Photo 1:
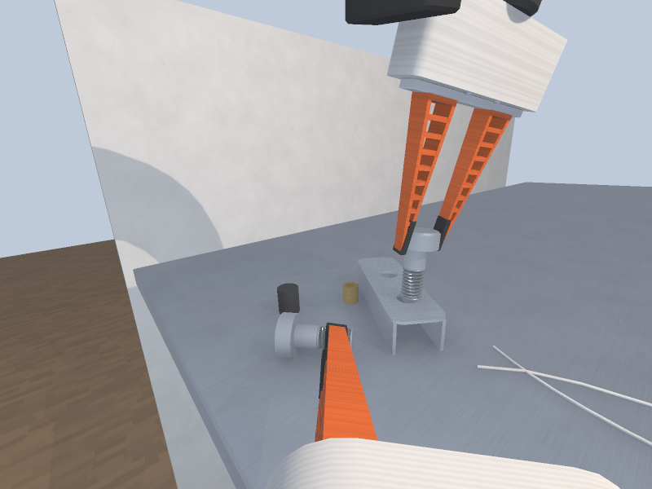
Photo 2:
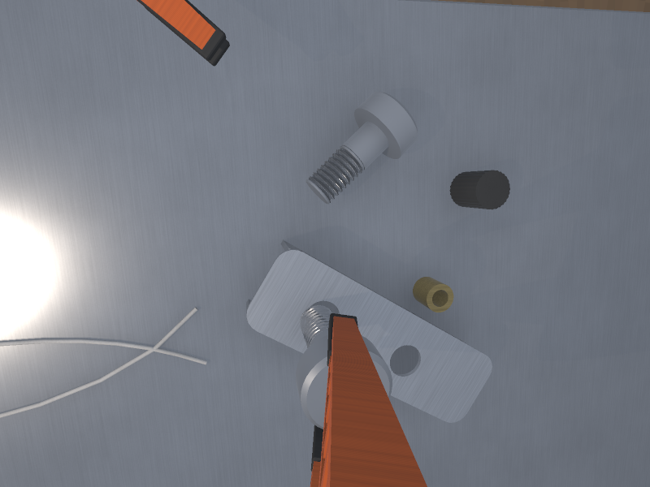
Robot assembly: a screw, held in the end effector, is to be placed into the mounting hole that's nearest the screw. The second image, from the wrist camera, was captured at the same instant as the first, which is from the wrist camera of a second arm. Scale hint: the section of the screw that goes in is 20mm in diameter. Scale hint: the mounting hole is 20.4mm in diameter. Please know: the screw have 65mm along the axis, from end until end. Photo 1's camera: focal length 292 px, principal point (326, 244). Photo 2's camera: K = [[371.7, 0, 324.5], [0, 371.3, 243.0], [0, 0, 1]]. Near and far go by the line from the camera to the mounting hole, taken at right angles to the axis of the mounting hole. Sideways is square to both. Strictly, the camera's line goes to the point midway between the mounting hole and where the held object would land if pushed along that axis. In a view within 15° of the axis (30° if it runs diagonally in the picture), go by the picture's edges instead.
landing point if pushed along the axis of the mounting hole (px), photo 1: (410, 299)
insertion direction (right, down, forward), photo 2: [-0.21, -0.15, 0.97]
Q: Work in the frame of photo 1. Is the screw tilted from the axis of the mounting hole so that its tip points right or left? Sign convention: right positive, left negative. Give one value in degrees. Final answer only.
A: -4
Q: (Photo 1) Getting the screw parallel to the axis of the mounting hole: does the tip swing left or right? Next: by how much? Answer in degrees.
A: right, 4 degrees
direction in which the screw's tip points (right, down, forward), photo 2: [-0.22, -0.26, 0.94]
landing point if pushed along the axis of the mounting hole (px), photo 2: (315, 318)
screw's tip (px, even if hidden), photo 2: (316, 320)
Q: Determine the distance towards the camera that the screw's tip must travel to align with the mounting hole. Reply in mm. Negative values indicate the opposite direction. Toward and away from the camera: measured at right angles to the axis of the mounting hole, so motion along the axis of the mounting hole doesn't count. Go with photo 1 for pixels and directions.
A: -3
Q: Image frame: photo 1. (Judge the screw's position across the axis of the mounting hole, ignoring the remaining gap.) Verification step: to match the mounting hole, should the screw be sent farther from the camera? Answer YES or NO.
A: YES
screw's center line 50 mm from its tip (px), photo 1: (416, 245)
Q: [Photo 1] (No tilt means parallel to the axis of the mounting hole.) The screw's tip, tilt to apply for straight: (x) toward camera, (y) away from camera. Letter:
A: y
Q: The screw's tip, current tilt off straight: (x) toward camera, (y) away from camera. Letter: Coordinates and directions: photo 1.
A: x
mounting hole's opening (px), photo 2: (322, 318)
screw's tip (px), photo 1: (410, 296)
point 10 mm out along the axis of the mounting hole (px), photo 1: (407, 288)
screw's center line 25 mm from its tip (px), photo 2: (326, 343)
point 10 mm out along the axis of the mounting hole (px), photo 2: (326, 324)
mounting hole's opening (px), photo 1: (407, 298)
